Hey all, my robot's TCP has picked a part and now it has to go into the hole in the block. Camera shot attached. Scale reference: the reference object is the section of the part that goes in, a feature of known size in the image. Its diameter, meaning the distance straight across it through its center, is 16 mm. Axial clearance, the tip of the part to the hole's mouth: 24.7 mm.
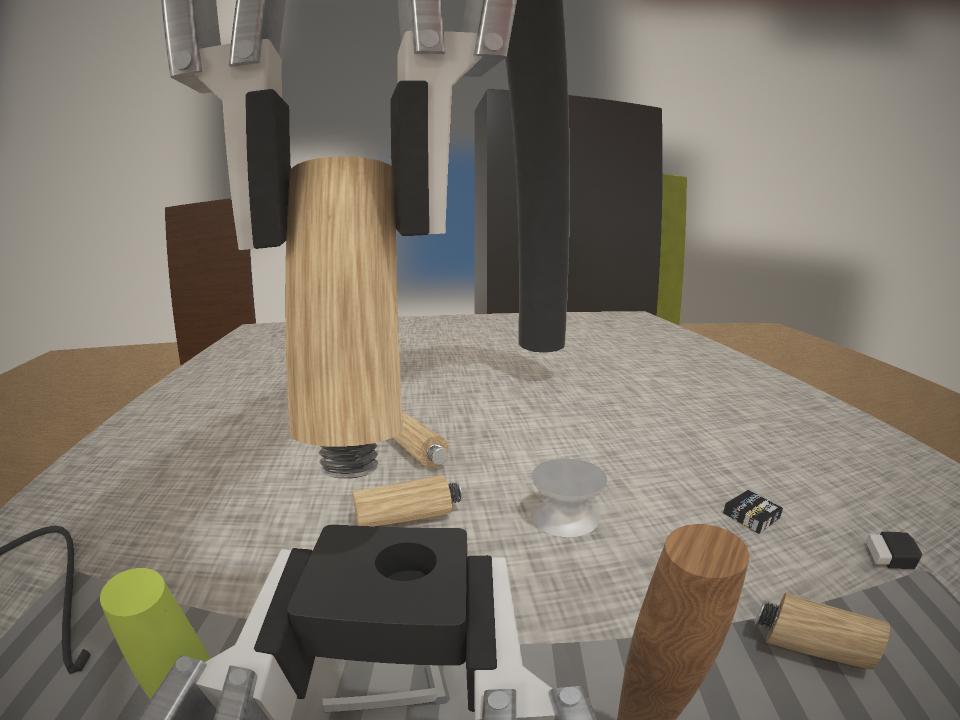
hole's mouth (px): (405,560)
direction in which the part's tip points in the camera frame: [0.01, 0.99, 0.11]
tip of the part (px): (349,469)
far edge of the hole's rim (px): (402,542)
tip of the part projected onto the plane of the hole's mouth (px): (360,542)
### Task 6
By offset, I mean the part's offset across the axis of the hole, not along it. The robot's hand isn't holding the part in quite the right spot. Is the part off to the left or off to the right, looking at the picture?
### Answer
It's off to the left.
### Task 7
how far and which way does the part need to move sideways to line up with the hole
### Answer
12.2 mm right
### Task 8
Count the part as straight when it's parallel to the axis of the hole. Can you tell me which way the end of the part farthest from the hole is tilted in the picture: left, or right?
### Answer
Right
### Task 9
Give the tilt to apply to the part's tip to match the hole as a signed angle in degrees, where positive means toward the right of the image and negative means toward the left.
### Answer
+2°
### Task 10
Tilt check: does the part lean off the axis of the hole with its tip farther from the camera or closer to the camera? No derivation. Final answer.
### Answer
closer
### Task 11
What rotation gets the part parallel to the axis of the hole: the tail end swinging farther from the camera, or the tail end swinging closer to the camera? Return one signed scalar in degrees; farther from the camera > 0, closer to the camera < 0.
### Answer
-9
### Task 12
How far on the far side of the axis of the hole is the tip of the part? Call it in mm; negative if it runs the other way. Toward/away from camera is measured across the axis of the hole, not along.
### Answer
10.8
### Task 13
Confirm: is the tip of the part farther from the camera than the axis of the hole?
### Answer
yes
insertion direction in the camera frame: [0.00, 0.96, 0.26]
